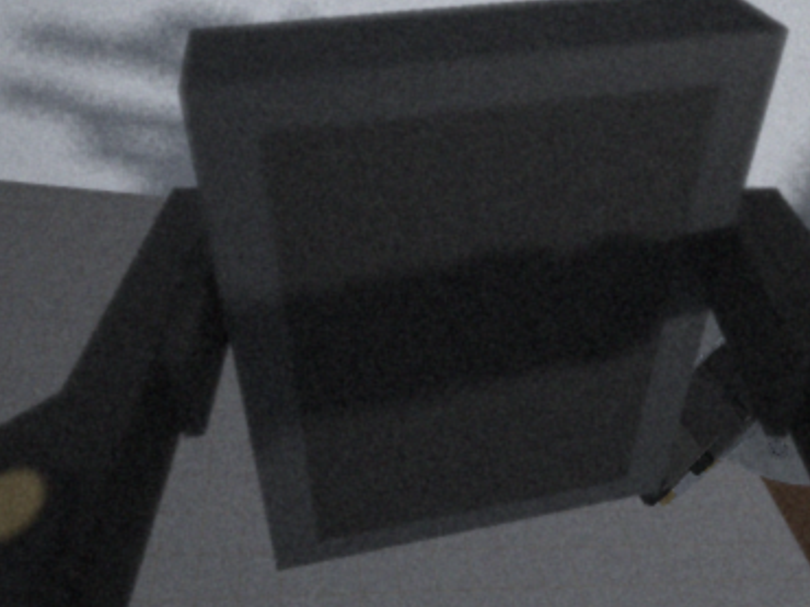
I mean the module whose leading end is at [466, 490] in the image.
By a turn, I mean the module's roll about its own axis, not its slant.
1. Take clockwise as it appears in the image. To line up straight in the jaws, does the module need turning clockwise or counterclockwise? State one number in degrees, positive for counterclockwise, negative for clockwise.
-11.2
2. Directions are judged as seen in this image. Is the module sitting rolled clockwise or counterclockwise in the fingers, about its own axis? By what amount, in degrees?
counterclockwise, 11.2°
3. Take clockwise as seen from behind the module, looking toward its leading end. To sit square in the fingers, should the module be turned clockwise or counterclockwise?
clockwise
